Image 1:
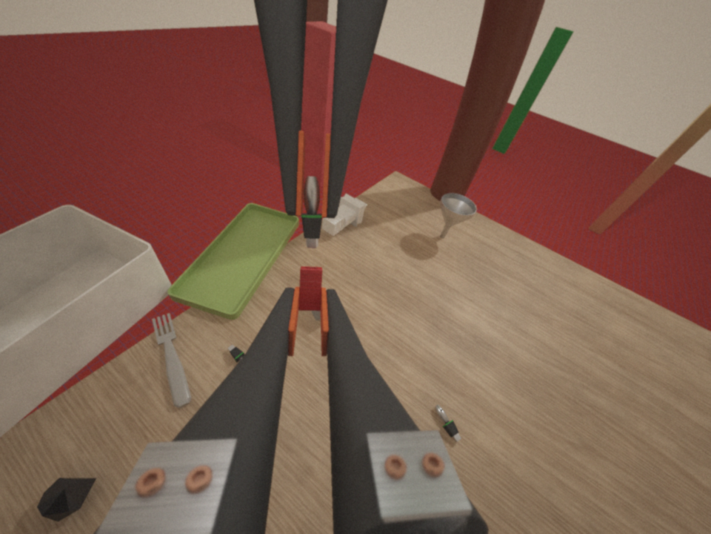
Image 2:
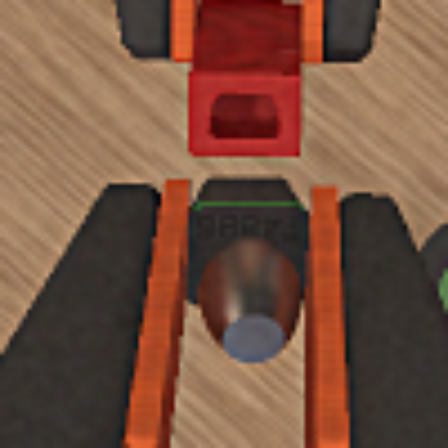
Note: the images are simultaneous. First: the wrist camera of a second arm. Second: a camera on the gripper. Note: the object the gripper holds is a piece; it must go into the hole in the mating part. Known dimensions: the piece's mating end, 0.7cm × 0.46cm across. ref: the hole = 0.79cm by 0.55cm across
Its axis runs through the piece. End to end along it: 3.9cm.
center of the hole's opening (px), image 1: [311, 267]
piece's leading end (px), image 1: [312, 247]
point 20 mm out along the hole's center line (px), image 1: [313, 232]
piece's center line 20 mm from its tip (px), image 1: [311, 212]
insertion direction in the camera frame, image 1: [-0.07, 0.99, 0.14]
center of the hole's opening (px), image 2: [245, 117]
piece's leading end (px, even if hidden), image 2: [243, 194]
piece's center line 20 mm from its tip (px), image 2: [248, 260]
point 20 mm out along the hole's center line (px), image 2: [239, 199]
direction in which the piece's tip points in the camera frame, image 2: [-0.18, -0.25, 0.95]
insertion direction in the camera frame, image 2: [-0.13, -0.39, 0.91]
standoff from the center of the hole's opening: 0.0113 m
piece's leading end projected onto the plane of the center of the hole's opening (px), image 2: [246, 149]
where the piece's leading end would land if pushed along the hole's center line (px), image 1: [311, 266]
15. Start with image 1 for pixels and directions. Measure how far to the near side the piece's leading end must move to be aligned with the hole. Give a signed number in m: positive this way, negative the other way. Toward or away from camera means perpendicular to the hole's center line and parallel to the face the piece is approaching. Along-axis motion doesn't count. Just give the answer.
0.0038
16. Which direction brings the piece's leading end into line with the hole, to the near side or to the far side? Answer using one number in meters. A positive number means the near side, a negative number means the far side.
0.0038
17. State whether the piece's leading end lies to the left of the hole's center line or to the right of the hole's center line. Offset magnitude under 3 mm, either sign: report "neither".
neither
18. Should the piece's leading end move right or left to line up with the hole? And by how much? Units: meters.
right, 0.0002 m
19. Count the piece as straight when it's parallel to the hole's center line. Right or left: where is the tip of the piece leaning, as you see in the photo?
right
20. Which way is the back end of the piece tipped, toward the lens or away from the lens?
Toward the lens
